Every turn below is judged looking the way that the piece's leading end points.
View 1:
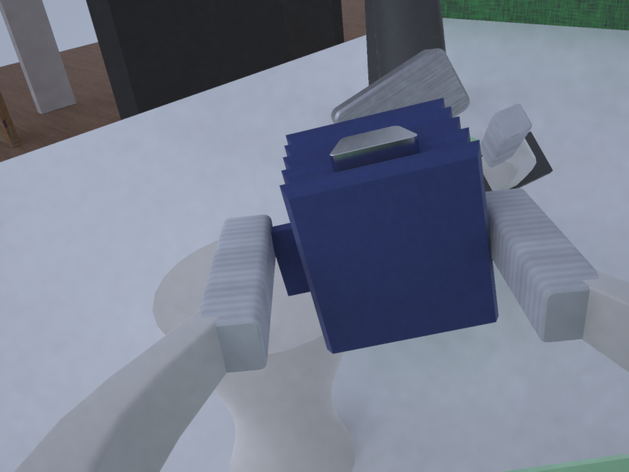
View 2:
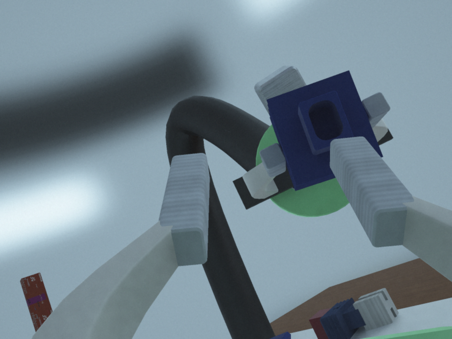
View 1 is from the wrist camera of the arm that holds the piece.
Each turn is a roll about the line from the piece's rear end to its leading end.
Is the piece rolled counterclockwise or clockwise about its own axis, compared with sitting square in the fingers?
counterclockwise
